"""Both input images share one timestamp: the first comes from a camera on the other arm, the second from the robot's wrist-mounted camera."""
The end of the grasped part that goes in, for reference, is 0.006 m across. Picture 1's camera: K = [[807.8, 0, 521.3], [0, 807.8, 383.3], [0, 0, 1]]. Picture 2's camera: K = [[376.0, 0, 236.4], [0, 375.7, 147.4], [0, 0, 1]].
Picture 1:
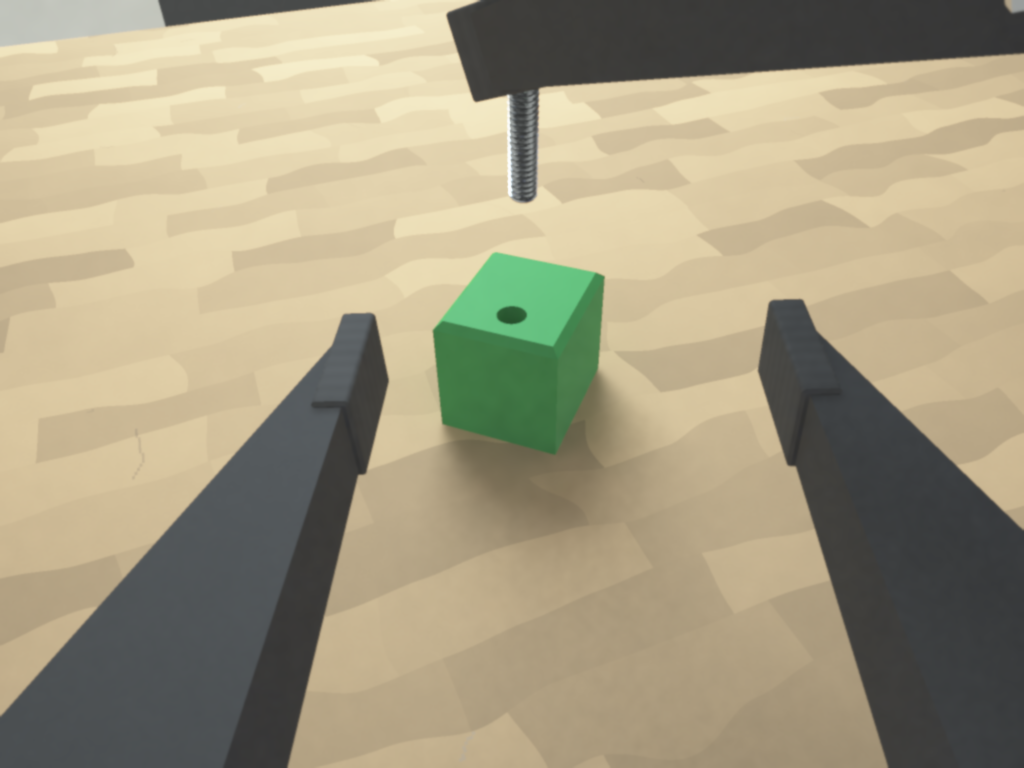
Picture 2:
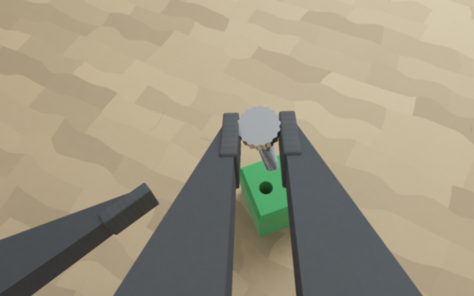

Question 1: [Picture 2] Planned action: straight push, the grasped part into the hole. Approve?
No. Tilt the grasped part's tail end 6.6 deg to the right and 7.3 deg further from the camera, pivoting on its tip. Shift the grasped part 2 mm to the left and 2 mm further from the camera. Then push it straight in.
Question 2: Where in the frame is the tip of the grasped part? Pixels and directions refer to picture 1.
x=523, y=195
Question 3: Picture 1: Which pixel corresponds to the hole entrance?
x=511, y=315
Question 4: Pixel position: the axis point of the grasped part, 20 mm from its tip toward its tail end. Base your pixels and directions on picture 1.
x=523, y=108
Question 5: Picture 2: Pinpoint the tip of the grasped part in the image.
x=271, y=165
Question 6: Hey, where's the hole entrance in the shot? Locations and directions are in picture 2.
x=265, y=187
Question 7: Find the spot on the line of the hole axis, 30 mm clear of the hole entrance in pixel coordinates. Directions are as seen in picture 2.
x=266, y=161
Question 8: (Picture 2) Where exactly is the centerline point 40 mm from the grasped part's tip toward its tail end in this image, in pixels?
x=259, y=128
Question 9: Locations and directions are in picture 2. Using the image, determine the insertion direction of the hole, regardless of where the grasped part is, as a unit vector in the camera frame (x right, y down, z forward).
[0.07, 0.47, 0.88]
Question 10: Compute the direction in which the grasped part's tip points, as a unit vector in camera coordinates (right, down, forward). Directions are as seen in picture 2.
[0.19, 0.35, 0.92]
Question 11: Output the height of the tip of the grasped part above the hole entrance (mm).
30 mm
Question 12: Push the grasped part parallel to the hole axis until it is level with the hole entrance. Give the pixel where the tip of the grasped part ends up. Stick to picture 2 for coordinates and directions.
x=270, y=191
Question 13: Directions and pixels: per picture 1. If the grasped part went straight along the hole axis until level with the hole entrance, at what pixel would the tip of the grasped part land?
x=524, y=313
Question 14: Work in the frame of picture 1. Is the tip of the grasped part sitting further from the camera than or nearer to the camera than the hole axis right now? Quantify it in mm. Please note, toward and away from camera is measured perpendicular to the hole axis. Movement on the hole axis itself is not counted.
further, 1 mm
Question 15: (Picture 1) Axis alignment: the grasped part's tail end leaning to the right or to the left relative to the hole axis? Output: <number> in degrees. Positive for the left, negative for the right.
-0.5
